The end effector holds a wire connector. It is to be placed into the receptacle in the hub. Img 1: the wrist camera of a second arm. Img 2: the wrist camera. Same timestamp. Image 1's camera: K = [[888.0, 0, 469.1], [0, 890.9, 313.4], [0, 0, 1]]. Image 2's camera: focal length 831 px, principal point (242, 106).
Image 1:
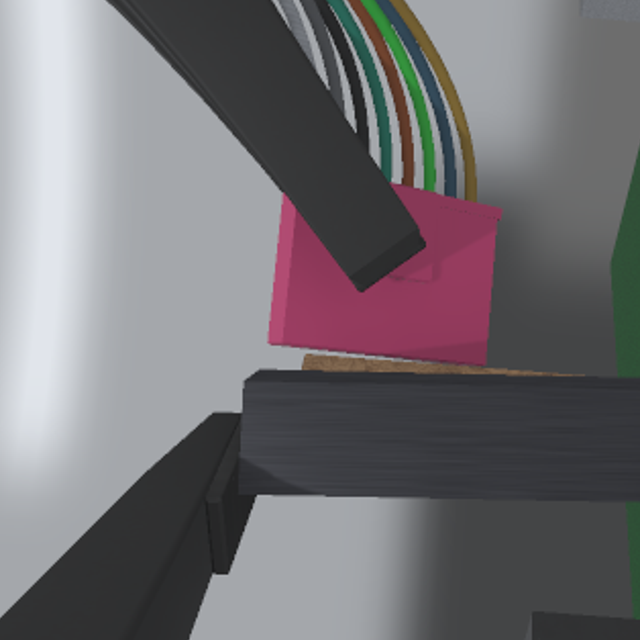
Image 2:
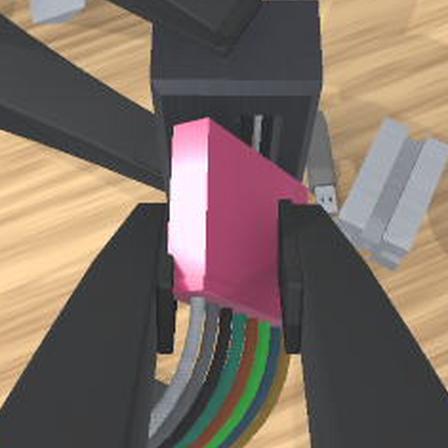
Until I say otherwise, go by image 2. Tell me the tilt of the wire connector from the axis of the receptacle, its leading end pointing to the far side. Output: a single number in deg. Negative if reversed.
-3

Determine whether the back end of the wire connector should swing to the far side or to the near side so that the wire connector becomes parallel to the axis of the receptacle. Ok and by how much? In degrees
3° to the near side

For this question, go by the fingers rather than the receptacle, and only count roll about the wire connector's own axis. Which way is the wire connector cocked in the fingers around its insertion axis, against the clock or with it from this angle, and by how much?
Against the clock, 31°

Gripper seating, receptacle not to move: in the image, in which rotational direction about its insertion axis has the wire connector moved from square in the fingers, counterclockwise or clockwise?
Counterclockwise

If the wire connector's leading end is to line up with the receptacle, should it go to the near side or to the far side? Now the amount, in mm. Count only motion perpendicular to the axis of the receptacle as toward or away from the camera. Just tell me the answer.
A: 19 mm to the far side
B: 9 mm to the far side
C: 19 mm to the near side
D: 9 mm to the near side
B

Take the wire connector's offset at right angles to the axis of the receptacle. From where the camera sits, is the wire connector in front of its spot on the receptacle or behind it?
in front

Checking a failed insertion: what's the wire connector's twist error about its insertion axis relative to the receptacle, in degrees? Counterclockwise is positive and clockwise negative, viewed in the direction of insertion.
31°

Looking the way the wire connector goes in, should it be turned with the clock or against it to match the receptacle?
With it
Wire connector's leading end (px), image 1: (381, 356)
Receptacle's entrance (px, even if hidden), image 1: (432, 377)
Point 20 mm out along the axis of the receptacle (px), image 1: (435, 258)
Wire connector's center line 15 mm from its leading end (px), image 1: (389, 265)
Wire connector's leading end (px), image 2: (246, 158)
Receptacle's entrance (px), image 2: (257, 162)
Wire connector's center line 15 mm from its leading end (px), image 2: (246, 240)
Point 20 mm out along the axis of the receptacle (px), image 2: (258, 265)
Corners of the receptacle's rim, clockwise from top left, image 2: (239, 115), (282, 115), (270, 200), (236, 200)
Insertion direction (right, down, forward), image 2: [0.00, -0.87, 0.49]
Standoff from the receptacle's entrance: 3 mm
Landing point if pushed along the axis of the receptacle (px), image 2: (246, 142)
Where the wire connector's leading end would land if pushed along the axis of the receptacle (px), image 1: (380, 375)

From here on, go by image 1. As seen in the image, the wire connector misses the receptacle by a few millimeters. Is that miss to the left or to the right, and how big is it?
To the left, 9 mm

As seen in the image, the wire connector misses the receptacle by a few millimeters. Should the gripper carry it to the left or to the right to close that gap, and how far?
To the right, 9 mm
